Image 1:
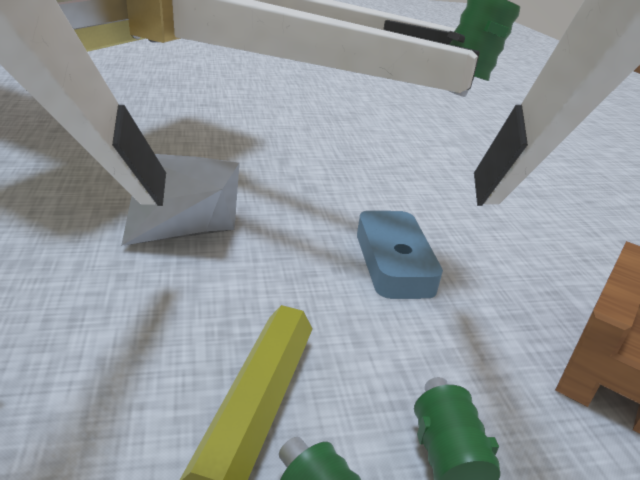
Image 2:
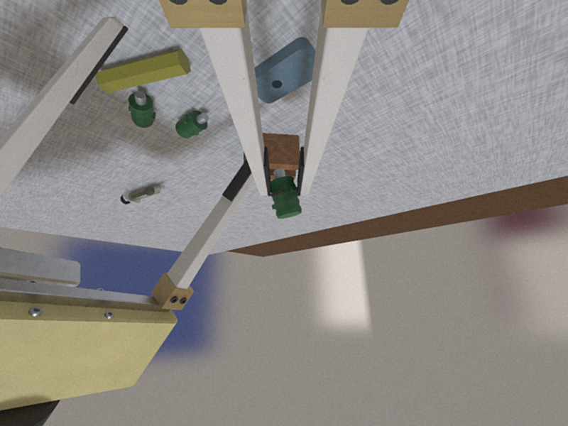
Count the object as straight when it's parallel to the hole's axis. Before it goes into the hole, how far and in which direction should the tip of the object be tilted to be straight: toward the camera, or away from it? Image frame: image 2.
8° away from the camera
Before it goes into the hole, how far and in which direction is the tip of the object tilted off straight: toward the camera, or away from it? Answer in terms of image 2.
8° toward the camera
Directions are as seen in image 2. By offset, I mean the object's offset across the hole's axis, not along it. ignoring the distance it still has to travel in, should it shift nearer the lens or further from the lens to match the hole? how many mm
nearer the lens, 6 mm
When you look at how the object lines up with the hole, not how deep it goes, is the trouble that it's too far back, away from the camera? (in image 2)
Yes
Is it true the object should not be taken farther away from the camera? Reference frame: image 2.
Yes
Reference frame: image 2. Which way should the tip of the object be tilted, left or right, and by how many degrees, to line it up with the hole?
Right, 12 degrees
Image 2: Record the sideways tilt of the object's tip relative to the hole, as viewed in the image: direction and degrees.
Left, 12°
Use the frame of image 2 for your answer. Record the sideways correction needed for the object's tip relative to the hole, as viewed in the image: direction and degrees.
Right, 12°
